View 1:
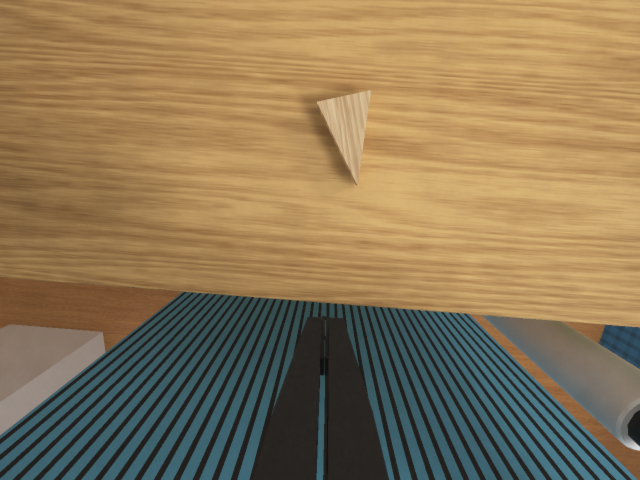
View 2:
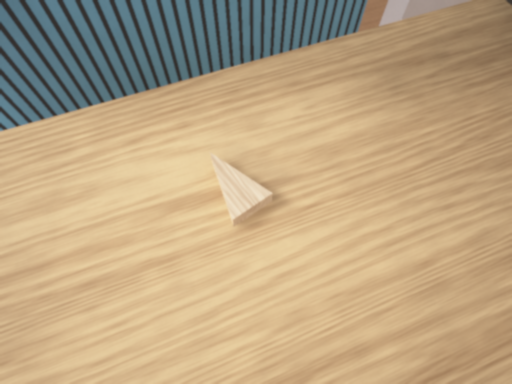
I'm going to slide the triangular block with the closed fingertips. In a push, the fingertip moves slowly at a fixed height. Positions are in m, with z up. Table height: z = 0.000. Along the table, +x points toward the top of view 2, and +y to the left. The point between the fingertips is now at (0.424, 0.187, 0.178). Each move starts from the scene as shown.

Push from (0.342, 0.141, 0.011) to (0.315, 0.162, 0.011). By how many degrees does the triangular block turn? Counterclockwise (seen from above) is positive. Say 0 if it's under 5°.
34

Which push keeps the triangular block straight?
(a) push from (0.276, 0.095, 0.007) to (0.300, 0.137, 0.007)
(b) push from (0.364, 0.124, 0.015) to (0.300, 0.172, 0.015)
(a)
